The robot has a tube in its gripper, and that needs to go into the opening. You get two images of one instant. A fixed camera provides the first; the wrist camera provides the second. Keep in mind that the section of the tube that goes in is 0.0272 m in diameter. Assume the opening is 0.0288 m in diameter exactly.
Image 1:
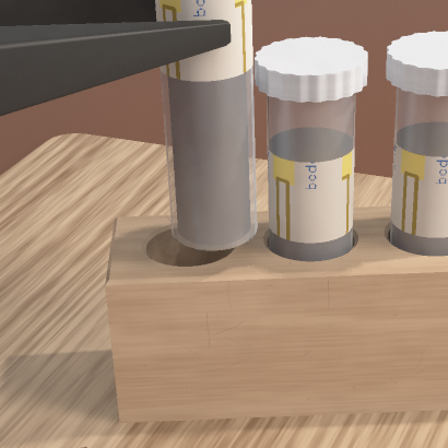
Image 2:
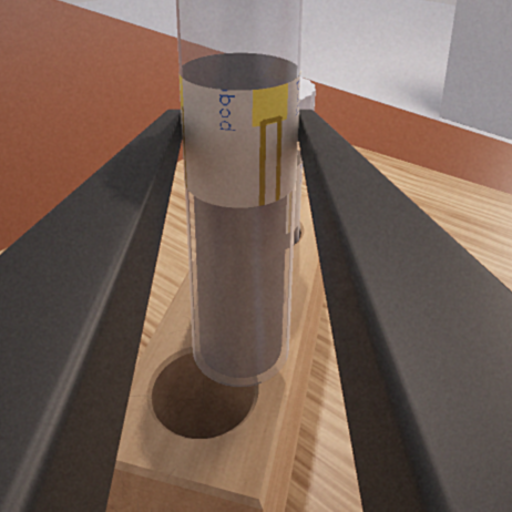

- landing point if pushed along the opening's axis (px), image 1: (215, 254)
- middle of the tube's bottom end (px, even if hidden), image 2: (240, 348)

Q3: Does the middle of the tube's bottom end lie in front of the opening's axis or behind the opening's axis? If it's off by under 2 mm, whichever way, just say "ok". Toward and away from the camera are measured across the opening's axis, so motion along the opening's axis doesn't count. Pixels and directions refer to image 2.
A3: behind

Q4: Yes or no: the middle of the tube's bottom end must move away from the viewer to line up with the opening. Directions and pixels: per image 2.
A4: no
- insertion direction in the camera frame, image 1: [0.04, 0.84, 0.54]
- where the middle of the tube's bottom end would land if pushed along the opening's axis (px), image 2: (240, 370)
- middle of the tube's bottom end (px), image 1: (214, 232)
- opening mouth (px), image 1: (189, 243)
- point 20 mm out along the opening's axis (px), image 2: (201, 333)
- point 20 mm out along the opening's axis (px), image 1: (186, 188)
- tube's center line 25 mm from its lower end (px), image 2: (240, 277)
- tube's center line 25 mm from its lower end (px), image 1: (211, 160)
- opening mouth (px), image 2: (203, 388)
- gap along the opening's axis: 8.3 mm

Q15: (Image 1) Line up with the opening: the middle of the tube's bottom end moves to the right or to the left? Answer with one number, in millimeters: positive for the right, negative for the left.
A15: -8.2

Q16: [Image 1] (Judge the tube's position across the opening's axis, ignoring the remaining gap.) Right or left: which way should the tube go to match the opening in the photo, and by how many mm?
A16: Left, 8.2 mm
